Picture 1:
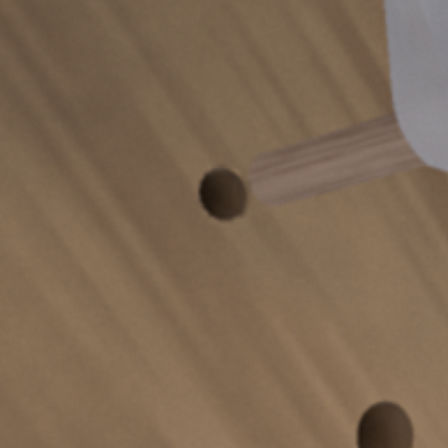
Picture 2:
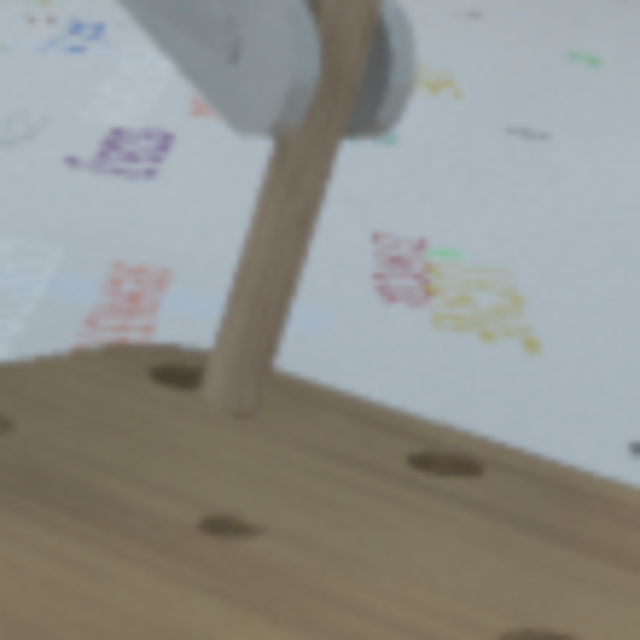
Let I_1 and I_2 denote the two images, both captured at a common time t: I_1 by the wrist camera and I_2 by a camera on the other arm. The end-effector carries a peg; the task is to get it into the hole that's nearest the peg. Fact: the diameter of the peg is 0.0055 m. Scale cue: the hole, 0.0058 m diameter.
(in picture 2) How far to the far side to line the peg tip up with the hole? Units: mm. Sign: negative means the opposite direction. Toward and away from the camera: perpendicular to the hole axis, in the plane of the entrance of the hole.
+0.9
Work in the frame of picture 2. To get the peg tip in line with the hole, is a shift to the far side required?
Yes
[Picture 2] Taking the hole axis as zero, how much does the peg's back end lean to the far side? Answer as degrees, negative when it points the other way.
+6.3
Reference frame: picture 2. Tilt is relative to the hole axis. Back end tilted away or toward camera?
away
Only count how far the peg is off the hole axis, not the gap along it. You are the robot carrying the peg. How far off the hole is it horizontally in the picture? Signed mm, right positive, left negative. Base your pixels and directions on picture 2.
-1.3 mm
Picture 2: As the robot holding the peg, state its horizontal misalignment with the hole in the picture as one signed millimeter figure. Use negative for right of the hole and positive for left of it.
+1.3 mm
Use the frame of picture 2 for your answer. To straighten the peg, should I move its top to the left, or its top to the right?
Top to the left
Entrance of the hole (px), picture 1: (224, 193)
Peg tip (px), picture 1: (267, 180)
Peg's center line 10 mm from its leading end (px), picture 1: (339, 159)
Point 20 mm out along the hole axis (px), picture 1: (332, 161)
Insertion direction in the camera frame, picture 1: [-0.69, 0.14, 0.71]
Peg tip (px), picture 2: (227, 408)
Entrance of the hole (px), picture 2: (227, 525)
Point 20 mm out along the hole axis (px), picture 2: (256, 302)
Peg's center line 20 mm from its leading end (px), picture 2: (295, 182)
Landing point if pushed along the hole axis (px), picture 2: (211, 527)
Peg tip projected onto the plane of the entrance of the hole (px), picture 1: (212, 197)
